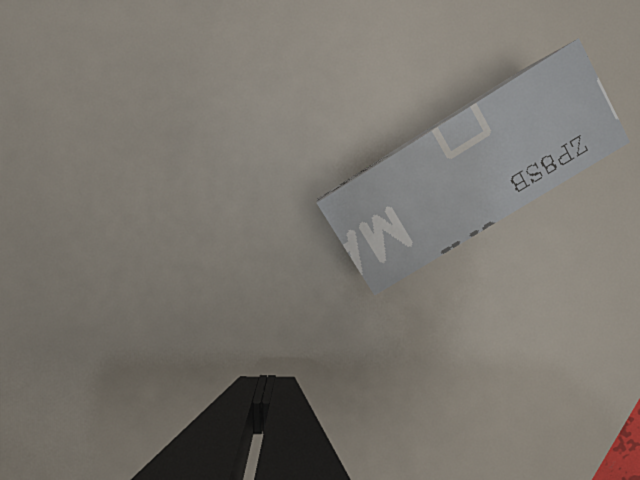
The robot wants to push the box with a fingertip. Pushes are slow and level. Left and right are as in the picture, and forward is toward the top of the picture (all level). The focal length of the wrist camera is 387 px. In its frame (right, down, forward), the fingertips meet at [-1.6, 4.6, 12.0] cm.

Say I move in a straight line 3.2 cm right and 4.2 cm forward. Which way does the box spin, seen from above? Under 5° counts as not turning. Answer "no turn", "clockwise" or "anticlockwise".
no turn
